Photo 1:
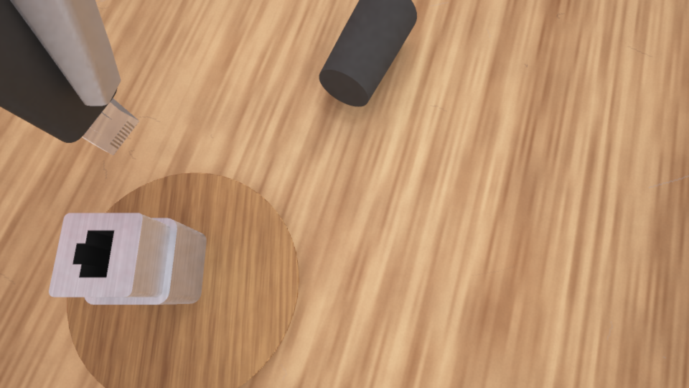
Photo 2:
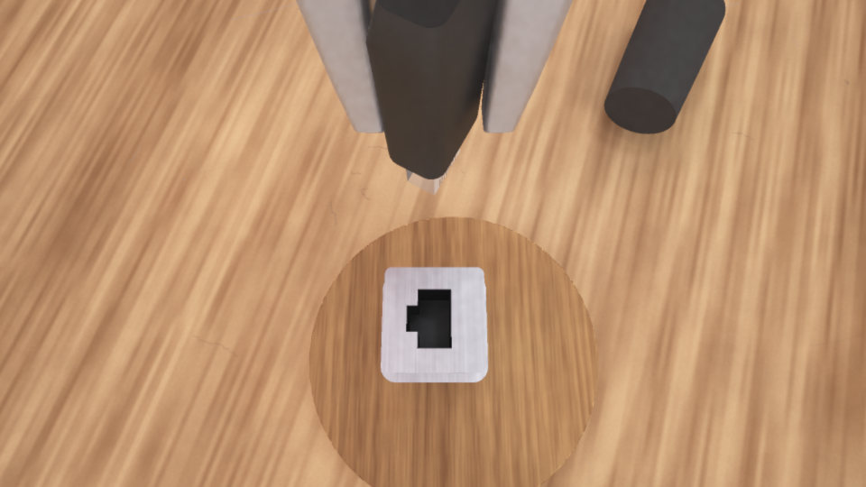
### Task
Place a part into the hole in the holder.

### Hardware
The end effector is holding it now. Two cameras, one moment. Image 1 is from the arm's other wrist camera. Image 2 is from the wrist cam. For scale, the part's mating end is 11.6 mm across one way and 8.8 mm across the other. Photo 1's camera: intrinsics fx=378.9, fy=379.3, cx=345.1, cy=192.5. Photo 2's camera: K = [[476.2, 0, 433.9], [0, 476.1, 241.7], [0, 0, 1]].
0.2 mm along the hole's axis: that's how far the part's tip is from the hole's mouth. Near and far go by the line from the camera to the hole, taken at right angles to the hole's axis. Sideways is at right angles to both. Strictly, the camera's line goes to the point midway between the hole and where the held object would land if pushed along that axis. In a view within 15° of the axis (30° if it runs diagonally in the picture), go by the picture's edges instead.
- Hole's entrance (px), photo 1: [96, 253]
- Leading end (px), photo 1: [117, 133]
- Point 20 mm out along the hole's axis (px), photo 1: [33, 242]
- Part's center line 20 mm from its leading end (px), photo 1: [65, 95]
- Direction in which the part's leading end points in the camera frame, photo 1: [0.00, 0.27, 0.96]
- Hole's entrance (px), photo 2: [434, 318]
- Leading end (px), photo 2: [433, 167]
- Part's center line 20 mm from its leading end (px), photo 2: [433, 119]
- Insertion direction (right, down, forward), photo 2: [0.00, 0.27, 0.96]
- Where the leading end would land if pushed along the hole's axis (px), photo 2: [433, 167]
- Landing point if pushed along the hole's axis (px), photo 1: [117, 133]
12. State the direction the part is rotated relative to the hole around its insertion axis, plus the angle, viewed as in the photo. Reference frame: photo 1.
clockwise, 28°
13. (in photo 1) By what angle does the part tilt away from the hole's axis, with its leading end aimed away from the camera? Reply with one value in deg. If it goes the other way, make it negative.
0
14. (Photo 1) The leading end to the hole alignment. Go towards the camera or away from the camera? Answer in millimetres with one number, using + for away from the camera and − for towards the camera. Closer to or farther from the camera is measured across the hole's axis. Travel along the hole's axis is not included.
-13.3
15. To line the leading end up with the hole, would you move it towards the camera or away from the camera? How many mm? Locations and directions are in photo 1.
13.3 mm towards
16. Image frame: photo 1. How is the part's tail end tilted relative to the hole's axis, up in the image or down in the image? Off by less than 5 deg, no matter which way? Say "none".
none
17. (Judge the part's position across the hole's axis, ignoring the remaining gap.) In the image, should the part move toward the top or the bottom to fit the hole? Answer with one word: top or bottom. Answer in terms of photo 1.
bottom
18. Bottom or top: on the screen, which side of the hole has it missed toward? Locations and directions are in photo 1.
top
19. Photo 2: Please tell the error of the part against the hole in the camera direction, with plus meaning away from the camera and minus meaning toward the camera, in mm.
+32.8 mm
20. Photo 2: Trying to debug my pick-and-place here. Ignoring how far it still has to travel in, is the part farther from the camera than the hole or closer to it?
Farther
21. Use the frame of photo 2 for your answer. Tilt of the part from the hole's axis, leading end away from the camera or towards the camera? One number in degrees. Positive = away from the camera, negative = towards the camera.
0
